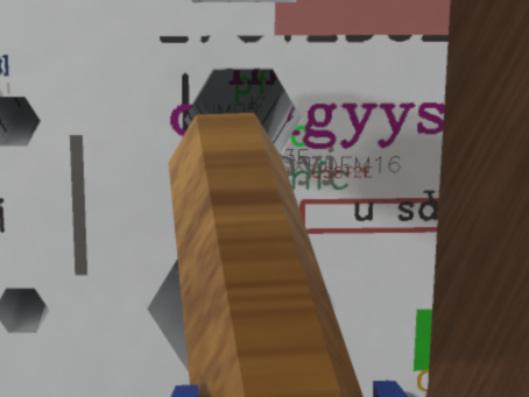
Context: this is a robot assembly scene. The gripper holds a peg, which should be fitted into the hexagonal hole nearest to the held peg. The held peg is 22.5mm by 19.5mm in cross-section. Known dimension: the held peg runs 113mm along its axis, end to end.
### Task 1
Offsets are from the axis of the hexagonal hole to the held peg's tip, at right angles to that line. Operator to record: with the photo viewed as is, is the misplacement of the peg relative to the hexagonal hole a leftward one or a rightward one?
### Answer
Leftward
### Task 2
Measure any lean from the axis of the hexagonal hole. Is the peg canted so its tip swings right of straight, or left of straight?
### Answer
Left
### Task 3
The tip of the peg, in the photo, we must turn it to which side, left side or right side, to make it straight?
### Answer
right
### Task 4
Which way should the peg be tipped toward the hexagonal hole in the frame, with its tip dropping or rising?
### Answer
dropping
